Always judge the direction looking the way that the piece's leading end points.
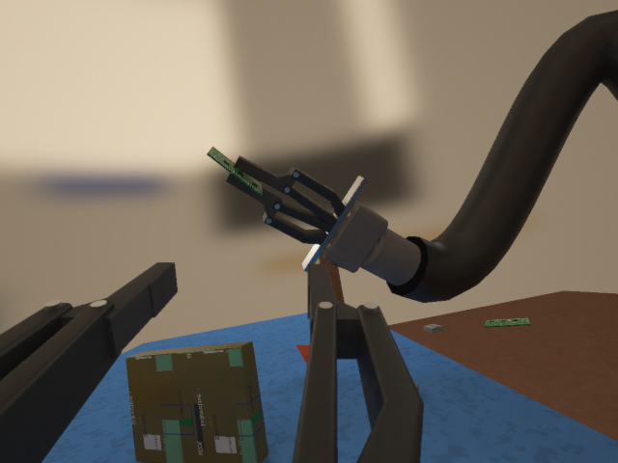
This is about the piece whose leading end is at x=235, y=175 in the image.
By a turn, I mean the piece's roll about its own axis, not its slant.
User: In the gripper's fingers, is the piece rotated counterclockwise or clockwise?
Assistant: counterclockwise

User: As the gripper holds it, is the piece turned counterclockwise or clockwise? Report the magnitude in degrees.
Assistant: counterclockwise, 9°
